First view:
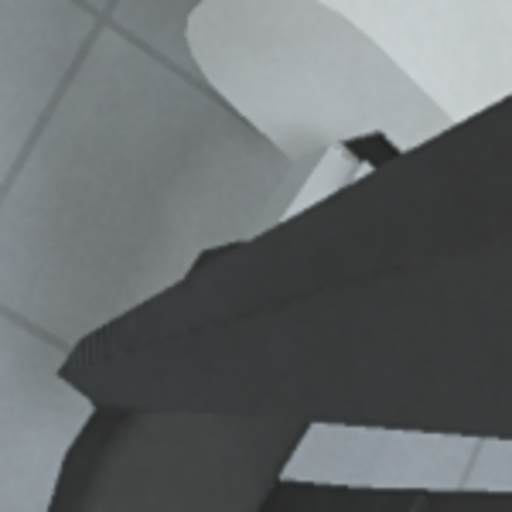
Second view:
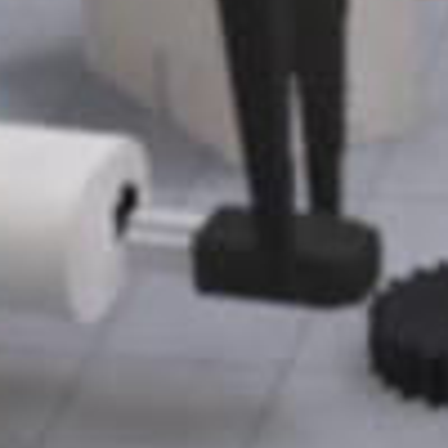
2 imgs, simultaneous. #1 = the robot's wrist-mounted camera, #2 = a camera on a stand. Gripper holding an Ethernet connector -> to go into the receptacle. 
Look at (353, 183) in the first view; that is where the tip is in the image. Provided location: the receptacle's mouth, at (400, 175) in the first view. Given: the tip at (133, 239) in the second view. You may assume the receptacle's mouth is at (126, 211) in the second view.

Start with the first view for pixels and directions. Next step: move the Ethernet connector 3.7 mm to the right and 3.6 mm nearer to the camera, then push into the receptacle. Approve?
Yes. It's already straight, so go ahead.
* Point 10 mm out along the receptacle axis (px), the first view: (354, 247)
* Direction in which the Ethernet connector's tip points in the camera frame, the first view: [0.53, -0.81, 0.26]
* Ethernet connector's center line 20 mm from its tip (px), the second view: (232, 251)
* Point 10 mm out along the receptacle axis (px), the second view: (175, 216)
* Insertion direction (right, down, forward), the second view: [-0.93, -0.06, 0.35]
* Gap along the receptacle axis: 2.0 mm
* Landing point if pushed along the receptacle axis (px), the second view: (123, 238)
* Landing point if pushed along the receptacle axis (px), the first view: (362, 170)
